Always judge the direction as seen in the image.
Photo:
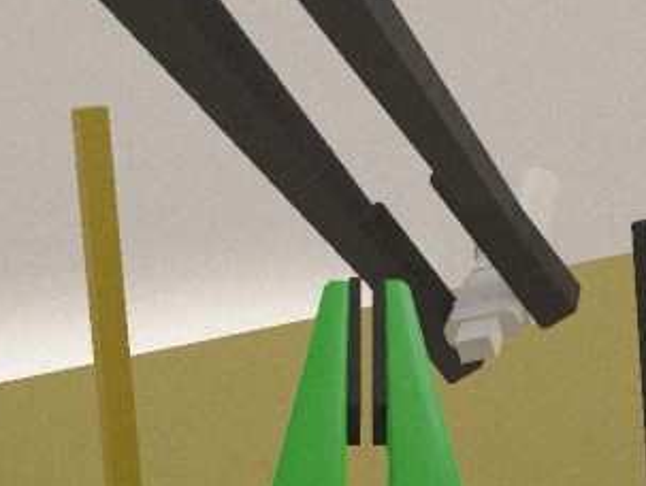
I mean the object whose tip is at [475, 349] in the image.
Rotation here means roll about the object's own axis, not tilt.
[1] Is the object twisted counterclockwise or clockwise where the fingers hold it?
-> Clockwise

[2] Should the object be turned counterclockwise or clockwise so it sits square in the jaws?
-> Counterclockwise
